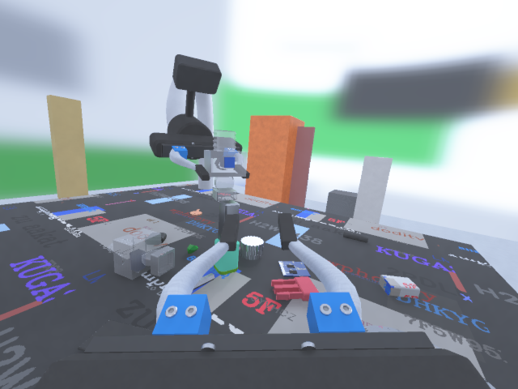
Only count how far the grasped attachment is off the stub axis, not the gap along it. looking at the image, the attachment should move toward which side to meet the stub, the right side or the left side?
the right side
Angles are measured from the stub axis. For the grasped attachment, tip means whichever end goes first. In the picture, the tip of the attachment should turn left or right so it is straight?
left
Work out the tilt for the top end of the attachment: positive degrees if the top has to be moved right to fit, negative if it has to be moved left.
+3°
